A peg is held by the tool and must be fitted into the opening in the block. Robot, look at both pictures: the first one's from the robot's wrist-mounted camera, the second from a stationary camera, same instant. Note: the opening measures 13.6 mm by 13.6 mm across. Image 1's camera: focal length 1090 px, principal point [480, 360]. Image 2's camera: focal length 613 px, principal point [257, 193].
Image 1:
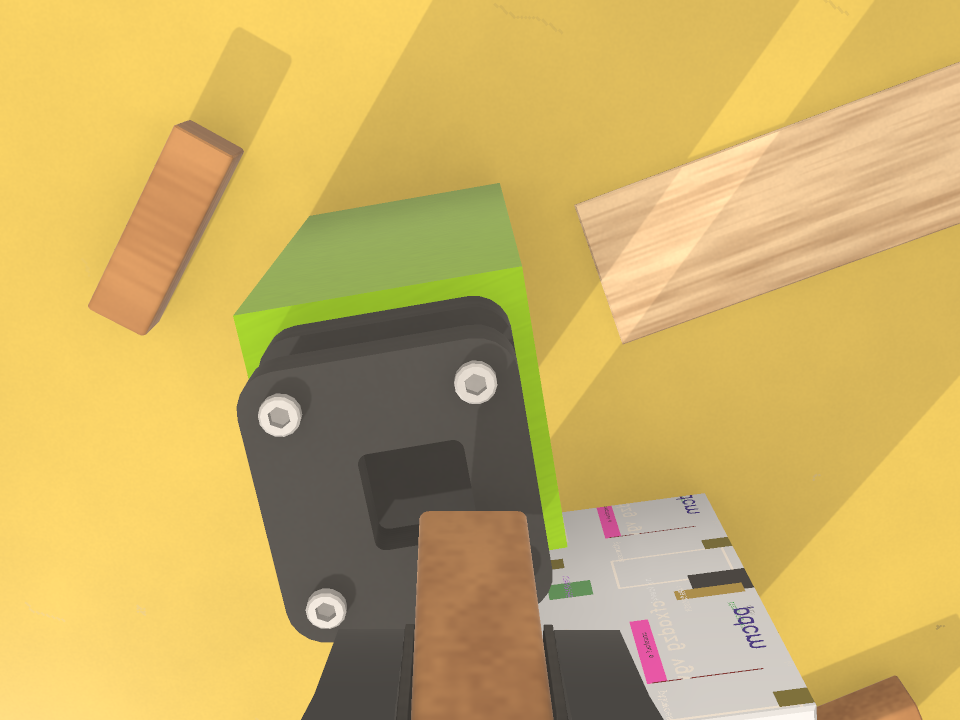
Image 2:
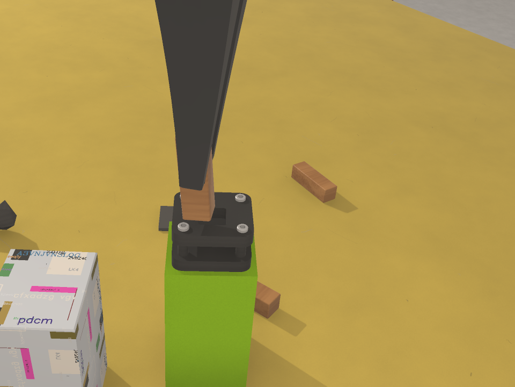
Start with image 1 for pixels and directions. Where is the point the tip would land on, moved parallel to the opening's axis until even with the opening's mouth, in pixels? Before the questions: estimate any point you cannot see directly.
[471, 533]

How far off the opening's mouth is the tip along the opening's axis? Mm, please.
6.2 mm

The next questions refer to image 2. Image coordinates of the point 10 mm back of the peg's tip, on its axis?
[197, 194]

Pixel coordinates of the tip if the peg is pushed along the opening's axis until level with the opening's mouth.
[198, 223]

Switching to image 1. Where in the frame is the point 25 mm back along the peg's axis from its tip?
[478, 687]

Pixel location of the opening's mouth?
[418, 495]

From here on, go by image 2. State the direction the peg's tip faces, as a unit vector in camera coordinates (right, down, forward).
[0.01, 0.82, 0.57]

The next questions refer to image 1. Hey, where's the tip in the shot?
[472, 555]

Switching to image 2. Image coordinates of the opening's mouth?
[212, 216]

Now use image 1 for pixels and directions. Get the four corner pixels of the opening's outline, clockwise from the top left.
[355, 455], [462, 438], [480, 535], [377, 551]

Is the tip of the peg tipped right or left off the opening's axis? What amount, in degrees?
Left, 1°

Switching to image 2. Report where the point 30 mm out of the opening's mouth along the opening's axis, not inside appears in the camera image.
[214, 163]

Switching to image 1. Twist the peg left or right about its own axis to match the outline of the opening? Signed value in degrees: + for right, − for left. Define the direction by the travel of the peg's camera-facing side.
-10

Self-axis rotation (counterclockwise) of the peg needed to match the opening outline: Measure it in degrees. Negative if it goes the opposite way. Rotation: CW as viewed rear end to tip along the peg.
10

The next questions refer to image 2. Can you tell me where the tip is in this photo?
[199, 212]

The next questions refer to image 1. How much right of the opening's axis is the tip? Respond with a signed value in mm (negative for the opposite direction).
6.9

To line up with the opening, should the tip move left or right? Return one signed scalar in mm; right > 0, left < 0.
-6.9

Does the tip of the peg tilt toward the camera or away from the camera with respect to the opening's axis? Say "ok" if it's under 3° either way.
Toward

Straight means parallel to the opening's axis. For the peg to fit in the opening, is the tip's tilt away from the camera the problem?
No

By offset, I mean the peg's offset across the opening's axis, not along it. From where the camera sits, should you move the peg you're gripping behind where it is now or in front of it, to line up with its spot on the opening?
In front

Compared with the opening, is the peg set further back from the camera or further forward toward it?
Further back

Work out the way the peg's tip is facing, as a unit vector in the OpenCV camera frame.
[-0.03, -0.38, 0.93]

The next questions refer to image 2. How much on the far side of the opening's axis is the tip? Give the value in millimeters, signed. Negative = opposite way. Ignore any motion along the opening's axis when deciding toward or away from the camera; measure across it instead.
-5.9

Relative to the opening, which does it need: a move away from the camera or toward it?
away
